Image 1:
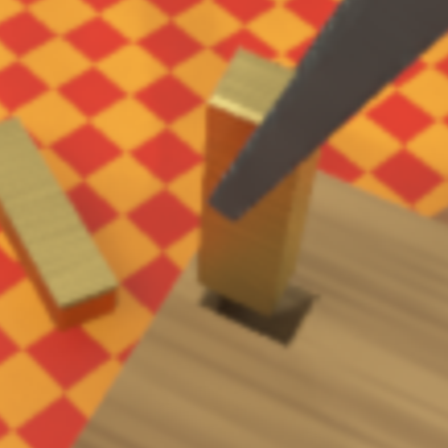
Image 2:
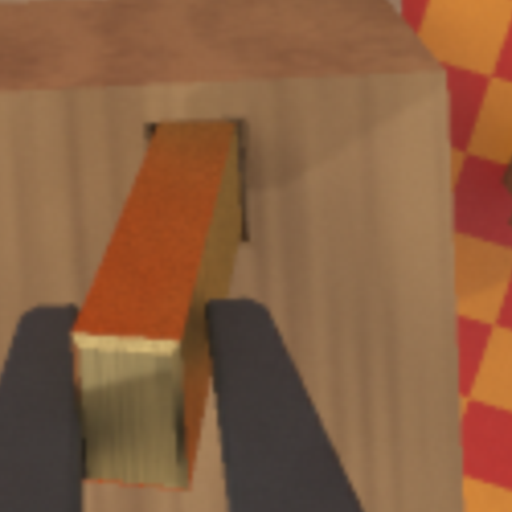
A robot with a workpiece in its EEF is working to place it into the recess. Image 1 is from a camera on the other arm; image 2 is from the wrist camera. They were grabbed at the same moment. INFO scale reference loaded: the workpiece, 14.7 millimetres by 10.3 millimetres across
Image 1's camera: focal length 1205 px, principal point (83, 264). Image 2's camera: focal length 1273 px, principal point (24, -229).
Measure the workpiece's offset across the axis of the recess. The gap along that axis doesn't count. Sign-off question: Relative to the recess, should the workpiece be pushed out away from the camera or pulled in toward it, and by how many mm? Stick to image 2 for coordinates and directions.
Out away from the camera, 3.3 mm
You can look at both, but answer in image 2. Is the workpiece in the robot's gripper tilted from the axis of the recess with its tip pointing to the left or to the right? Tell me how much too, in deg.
11° right
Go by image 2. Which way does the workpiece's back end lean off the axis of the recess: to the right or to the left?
left
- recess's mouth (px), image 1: (258, 298)
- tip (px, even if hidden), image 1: (245, 278)
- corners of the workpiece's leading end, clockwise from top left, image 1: (223, 245), (288, 274), (267, 313), (202, 283)
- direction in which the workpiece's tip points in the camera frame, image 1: [0.06, 0.46, 0.88]
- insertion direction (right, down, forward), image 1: [-0.04, 0.60, 0.80]
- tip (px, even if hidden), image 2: (201, 170)
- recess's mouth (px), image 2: (199, 184)
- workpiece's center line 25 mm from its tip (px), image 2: (176, 255)
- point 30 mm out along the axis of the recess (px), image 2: (219, 292)
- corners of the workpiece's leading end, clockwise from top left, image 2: (167, 123), (230, 125), (235, 218), (172, 215)
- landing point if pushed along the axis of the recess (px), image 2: (199, 161)
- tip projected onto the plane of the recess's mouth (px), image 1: (242, 289)
